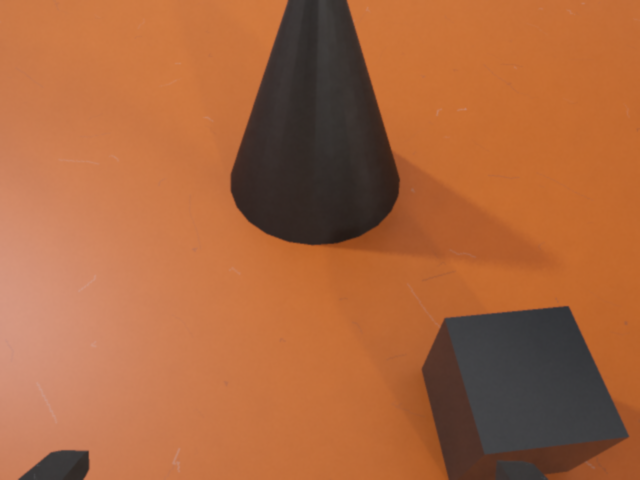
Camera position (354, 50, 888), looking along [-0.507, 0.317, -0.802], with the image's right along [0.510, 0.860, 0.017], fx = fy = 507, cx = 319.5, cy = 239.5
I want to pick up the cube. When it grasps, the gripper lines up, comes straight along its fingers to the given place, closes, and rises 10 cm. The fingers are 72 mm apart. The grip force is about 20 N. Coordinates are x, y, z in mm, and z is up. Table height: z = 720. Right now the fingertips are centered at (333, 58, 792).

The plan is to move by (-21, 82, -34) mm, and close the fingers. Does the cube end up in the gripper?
No.

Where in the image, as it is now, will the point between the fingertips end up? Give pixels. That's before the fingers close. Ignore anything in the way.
(498, 280)
